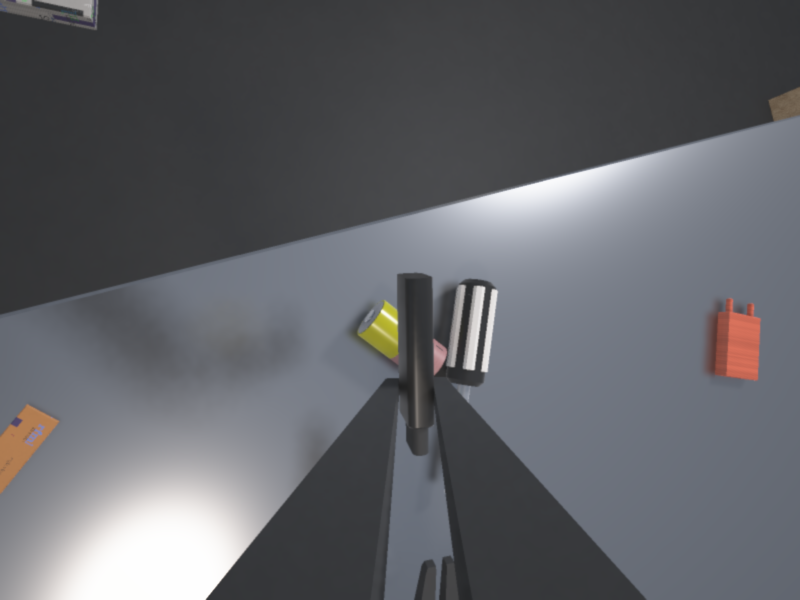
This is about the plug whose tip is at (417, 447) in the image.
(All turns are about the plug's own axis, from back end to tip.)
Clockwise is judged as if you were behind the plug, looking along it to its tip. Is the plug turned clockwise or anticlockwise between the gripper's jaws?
anticlockwise
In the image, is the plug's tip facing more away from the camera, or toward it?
away
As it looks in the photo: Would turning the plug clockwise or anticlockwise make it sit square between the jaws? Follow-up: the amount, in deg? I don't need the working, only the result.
clockwise, 14 degrees
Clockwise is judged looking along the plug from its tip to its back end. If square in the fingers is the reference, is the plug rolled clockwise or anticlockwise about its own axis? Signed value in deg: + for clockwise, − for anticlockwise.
14
